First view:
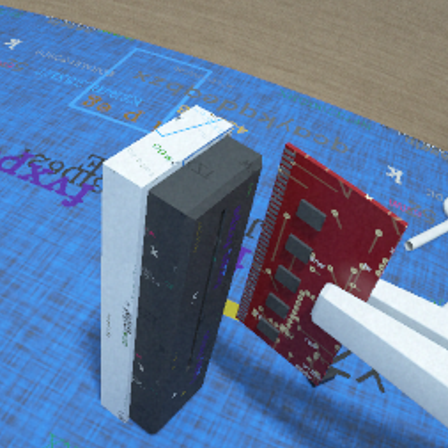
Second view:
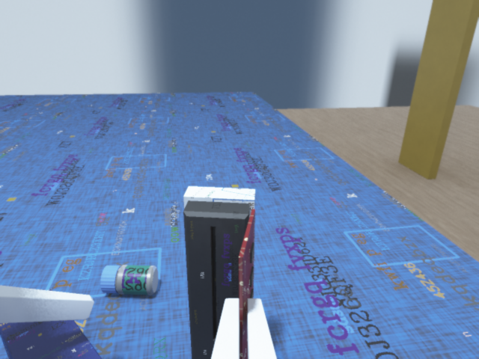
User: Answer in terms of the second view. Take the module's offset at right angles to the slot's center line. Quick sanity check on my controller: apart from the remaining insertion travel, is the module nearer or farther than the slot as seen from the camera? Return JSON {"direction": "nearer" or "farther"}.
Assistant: {"direction": "nearer"}
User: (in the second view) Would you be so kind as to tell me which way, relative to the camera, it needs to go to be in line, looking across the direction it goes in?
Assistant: Away from the camera
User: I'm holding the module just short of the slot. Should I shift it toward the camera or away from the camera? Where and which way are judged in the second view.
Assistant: I should shift it away from the camera.
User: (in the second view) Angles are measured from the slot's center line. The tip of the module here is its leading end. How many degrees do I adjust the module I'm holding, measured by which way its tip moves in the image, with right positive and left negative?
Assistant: -5°
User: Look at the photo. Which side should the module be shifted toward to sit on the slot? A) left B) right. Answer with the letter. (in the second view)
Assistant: A
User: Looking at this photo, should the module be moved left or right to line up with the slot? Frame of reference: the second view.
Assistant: It should be moved left.
